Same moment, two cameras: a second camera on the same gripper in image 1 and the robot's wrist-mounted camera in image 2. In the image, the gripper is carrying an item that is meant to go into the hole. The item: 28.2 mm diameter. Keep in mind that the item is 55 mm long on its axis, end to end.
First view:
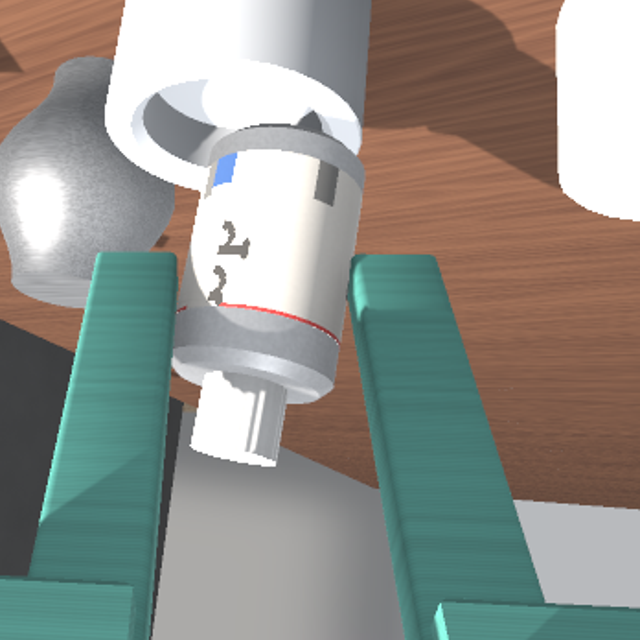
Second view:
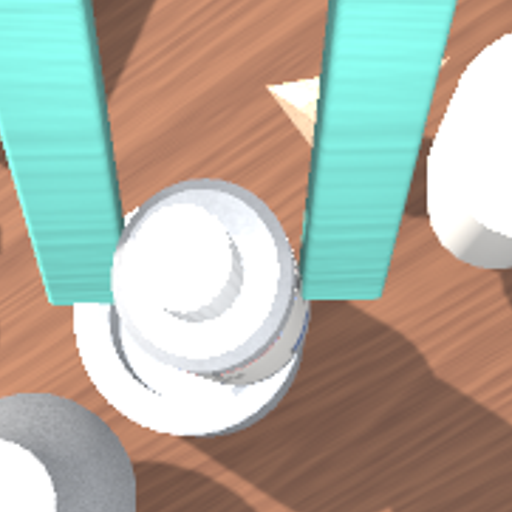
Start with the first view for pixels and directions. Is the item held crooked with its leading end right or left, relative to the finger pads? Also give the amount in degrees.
right, 10°
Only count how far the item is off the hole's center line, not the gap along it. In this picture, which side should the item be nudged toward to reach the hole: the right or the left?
It should be nudged toward the left.
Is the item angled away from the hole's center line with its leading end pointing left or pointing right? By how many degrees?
right, 4°
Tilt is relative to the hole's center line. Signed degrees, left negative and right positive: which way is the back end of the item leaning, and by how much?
-4°
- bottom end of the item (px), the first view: (287, 159)
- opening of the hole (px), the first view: (230, 138)
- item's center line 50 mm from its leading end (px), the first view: (238, 427)
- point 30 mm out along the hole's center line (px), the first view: (210, 289)
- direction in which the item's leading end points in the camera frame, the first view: [0.22, -0.93, 0.29]
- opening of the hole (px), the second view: (187, 317)
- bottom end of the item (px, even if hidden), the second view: (239, 314)
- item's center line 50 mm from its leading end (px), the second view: (187, 265)
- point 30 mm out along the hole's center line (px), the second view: (162, 290)
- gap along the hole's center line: 3.0 mm
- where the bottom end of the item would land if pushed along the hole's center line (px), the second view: (240, 316)
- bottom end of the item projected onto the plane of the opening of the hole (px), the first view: (289, 144)
